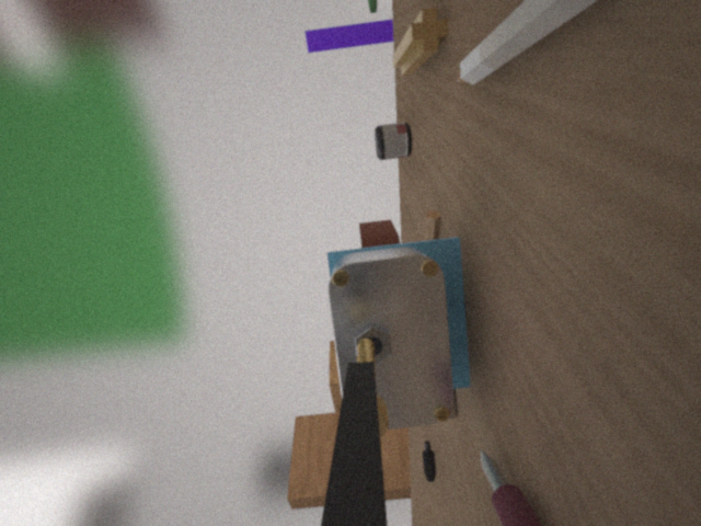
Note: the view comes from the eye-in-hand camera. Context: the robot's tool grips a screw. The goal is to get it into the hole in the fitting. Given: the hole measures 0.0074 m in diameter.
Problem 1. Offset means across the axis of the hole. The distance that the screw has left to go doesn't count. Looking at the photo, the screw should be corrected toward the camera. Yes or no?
No

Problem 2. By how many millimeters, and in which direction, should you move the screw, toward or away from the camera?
2.1 mm away from the camera

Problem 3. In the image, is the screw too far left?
Yes

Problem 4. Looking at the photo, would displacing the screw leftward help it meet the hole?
No

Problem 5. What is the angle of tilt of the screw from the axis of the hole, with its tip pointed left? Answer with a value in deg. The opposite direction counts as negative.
-2

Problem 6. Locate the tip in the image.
(366, 345)

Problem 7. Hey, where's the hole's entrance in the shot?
(373, 346)

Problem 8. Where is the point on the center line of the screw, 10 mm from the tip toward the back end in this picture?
(366, 359)

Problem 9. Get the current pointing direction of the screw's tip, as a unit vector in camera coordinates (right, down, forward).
[0.04, -0.23, 0.97]

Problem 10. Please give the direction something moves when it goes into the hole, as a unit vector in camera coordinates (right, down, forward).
[0.01, -0.15, 0.99]

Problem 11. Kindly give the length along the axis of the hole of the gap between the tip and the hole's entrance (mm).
4.1 mm

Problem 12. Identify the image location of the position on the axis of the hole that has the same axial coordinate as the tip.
(373, 350)

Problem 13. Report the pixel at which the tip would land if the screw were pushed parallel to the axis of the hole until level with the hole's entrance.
(365, 341)
